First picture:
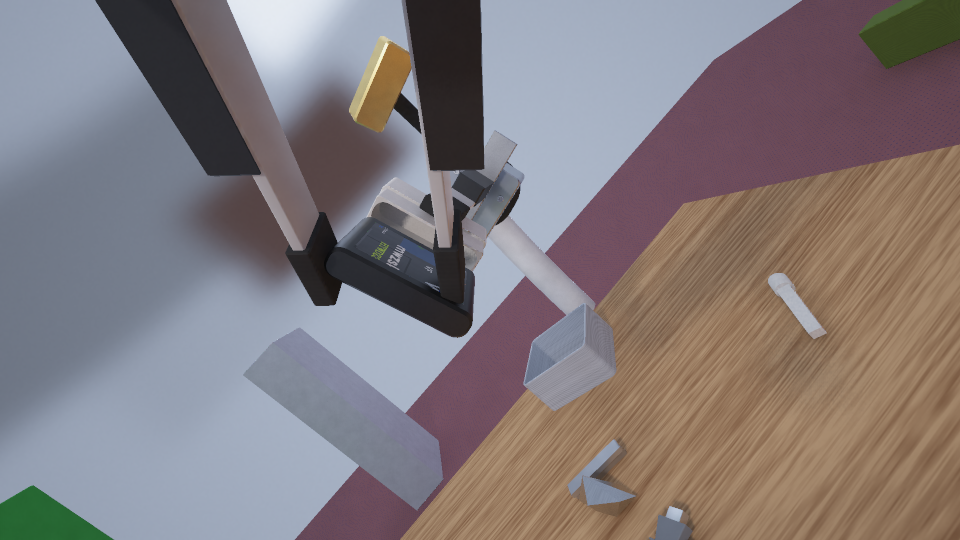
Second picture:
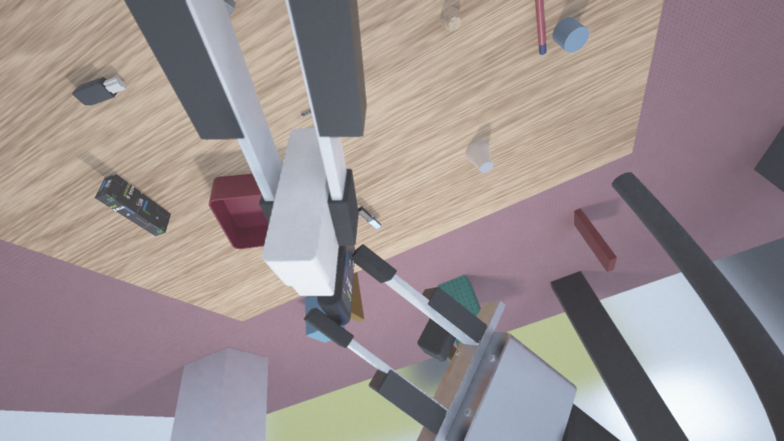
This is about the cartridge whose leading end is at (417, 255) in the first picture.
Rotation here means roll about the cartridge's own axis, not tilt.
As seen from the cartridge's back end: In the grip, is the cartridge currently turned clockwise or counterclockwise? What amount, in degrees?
Clockwise, 31.9°

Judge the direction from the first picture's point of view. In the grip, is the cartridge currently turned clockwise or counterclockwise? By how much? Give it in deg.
Clockwise, 31.9°

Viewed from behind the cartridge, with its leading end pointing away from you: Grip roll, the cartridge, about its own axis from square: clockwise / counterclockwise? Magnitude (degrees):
Clockwise, 31.9°

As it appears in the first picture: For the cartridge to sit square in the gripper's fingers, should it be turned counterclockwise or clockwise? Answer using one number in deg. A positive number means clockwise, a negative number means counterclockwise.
-31.9

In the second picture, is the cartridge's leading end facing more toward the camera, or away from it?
Toward
